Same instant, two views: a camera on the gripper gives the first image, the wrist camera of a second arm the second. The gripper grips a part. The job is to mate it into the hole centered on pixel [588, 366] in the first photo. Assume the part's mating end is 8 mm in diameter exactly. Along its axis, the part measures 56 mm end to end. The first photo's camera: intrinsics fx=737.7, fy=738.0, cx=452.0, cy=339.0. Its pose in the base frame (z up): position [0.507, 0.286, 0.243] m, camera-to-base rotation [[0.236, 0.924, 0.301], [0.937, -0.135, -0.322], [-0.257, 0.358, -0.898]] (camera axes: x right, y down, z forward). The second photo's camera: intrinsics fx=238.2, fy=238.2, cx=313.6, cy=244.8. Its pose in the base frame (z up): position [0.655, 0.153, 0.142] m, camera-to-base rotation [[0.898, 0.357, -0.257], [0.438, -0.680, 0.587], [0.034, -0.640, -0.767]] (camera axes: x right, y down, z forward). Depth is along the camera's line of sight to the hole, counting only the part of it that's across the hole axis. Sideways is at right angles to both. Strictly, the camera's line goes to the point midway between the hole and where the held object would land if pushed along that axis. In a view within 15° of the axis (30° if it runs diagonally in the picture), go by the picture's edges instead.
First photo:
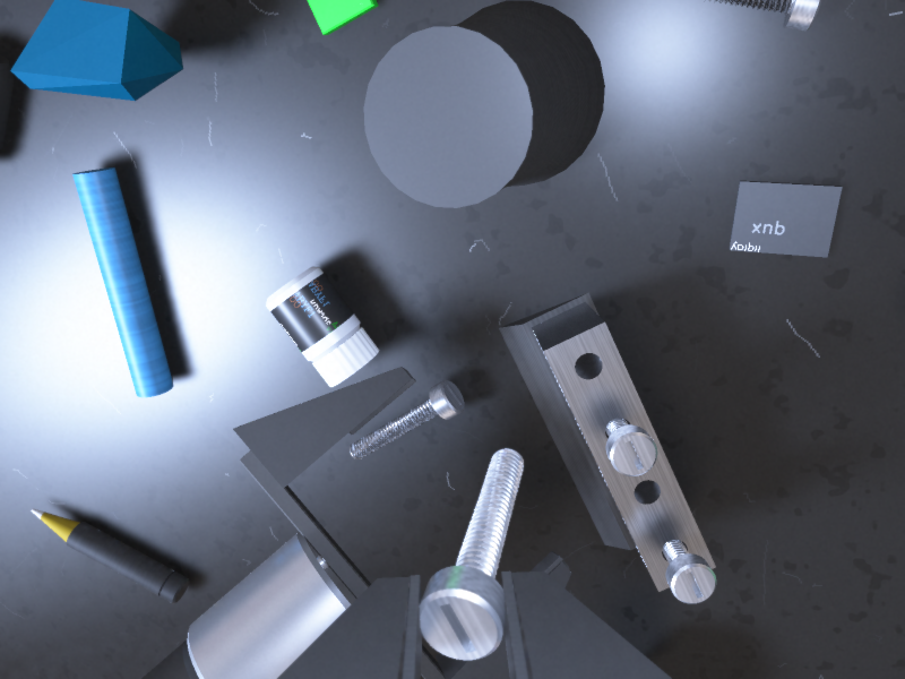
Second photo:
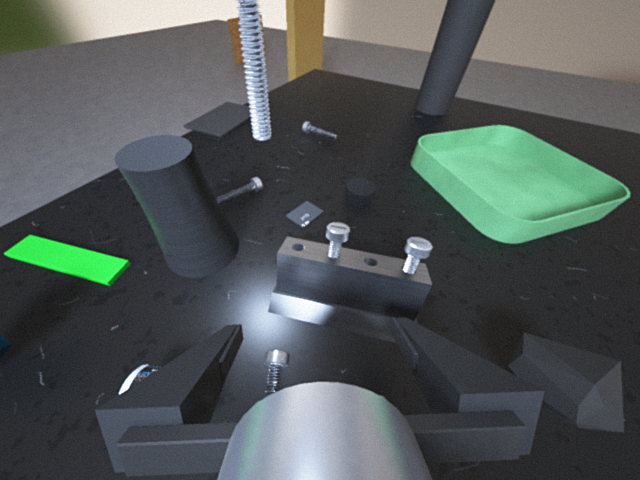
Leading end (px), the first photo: (508, 461)
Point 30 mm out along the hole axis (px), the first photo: (607, 393)
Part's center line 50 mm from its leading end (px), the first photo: (465, 604)
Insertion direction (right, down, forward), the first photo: [-0.01, -0.24, 0.97]
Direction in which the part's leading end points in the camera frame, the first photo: [0.22, -0.36, 0.91]
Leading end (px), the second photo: (262, 137)
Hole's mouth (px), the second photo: (298, 247)
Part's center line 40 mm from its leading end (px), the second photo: (248, 9)
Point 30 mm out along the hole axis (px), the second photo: (301, 208)
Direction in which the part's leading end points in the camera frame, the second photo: [-0.06, 0.66, 0.75]
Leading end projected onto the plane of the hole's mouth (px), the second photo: (264, 269)
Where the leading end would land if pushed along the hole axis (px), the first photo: (489, 372)
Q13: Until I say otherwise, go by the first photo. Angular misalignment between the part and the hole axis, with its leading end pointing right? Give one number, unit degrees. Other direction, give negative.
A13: 15
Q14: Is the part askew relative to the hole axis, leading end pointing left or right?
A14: Right
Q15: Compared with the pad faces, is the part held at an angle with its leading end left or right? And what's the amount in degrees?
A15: Right, 14°
